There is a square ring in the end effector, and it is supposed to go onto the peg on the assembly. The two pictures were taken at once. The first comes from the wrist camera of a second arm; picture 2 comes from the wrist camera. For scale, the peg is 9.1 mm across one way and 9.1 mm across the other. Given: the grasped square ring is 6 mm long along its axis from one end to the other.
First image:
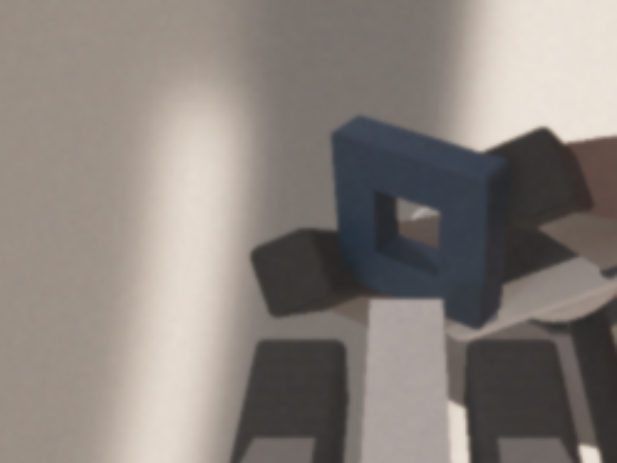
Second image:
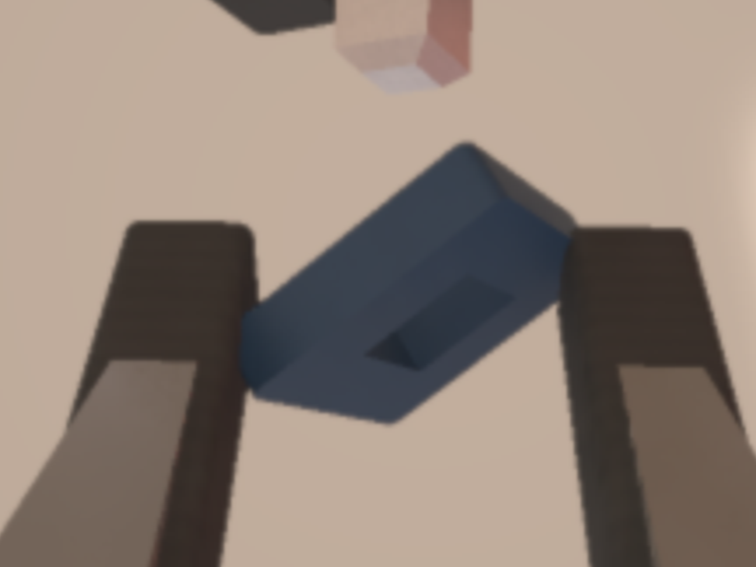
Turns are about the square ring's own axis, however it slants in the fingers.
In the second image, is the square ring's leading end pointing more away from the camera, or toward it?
away

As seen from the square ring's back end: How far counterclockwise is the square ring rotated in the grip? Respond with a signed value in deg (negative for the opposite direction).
29.8

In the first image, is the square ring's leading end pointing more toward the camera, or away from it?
toward
